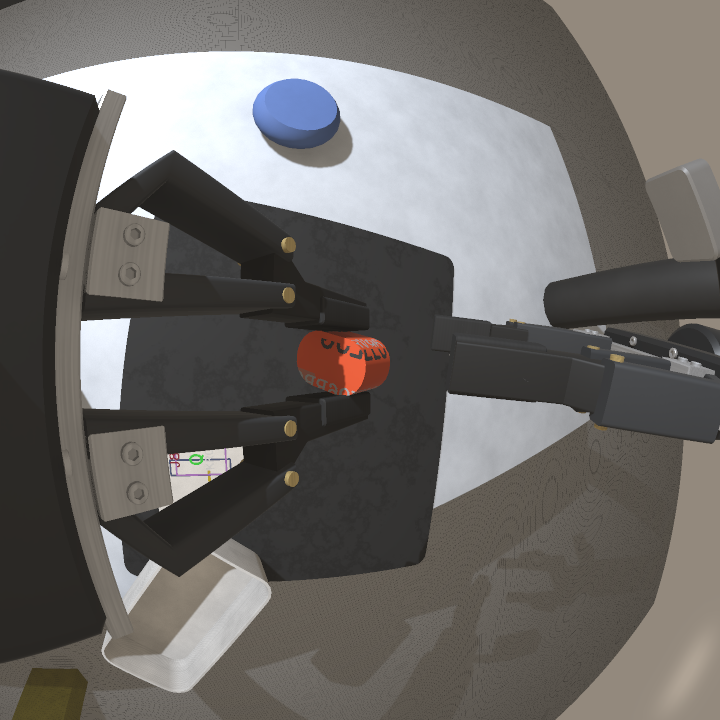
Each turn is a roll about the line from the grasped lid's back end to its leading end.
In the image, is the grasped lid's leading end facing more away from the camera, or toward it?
Away
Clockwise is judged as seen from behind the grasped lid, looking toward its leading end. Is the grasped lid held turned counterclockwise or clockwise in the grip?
Clockwise
